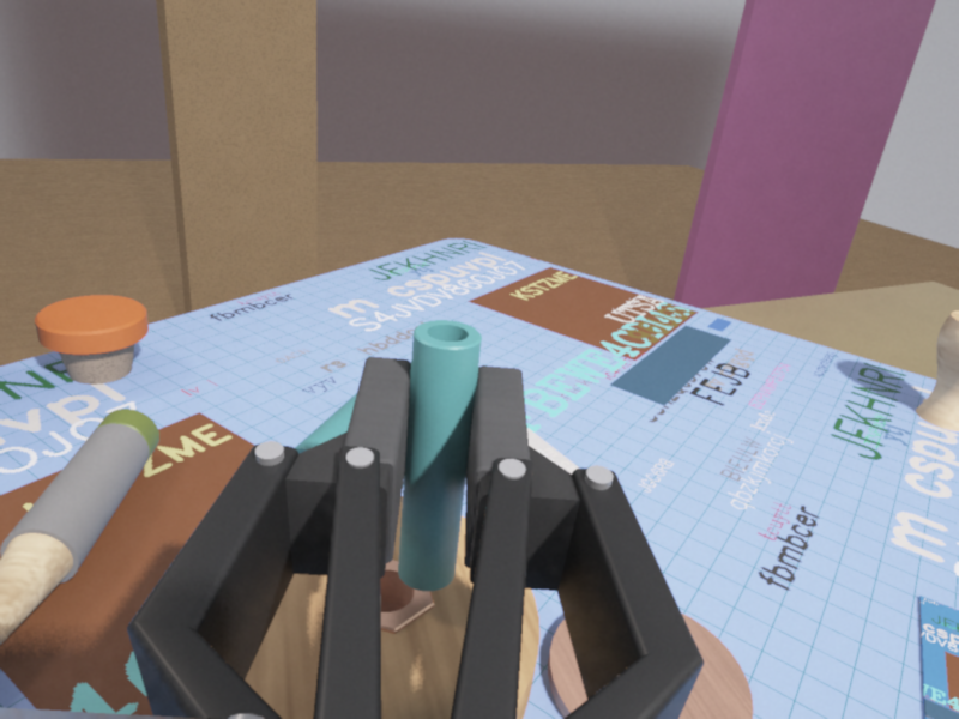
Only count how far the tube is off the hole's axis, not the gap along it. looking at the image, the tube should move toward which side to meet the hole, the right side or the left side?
the left side

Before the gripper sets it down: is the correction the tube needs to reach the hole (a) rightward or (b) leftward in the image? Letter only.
b

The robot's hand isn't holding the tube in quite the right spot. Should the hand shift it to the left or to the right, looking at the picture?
It should shift it to the left.

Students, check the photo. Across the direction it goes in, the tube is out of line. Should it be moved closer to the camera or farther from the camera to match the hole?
Farther
